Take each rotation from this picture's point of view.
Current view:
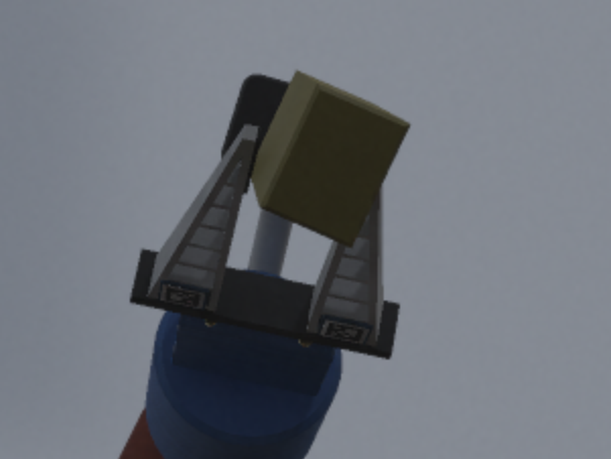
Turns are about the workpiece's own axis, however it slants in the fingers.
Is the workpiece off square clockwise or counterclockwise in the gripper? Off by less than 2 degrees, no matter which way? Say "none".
Clockwise

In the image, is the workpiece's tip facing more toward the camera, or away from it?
Toward

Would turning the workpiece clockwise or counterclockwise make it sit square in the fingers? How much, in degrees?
13 degrees counterclockwise
